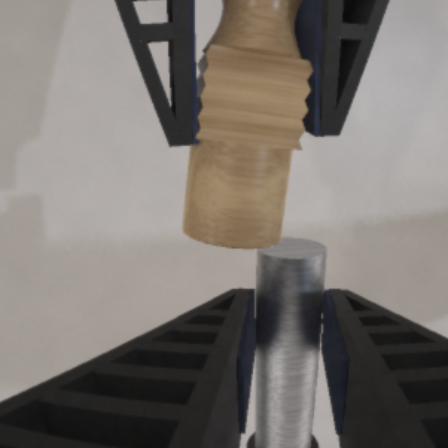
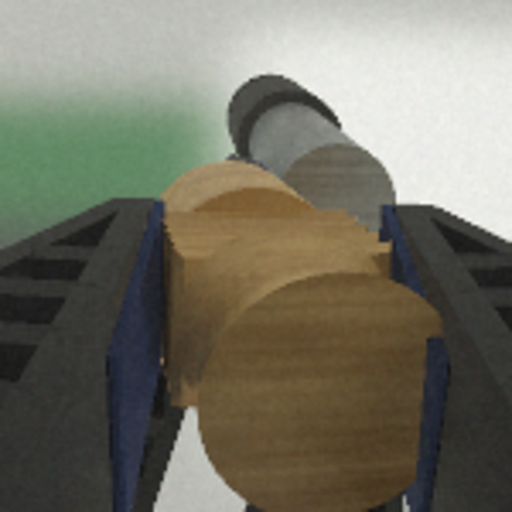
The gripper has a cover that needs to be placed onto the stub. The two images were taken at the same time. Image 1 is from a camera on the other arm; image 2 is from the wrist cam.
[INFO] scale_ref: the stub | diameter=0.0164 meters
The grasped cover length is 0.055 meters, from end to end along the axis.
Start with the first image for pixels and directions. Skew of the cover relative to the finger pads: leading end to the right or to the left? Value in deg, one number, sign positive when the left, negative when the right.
10
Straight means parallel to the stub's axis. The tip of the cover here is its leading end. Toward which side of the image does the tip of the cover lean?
Left
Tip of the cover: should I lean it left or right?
Right.
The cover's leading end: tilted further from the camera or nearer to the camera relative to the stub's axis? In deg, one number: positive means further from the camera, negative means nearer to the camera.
-2
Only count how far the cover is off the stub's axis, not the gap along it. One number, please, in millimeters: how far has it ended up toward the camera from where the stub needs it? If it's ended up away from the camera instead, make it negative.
+7.7 mm
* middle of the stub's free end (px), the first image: [291, 247]
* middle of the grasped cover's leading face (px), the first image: [231, 234]
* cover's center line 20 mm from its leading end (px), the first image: [242, 140]
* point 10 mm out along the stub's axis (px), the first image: [293, 205]
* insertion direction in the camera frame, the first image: [-0.02, 0.98, 0.22]
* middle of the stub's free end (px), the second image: [337, 204]
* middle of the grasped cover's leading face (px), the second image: [226, 240]
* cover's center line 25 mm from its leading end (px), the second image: [261, 294]
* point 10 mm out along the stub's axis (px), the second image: [348, 219]
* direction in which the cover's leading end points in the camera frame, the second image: [-0.14, -0.02, 0.99]
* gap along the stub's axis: 5.1 mm
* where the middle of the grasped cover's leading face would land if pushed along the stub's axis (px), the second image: [225, 232]
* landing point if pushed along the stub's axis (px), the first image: [231, 257]
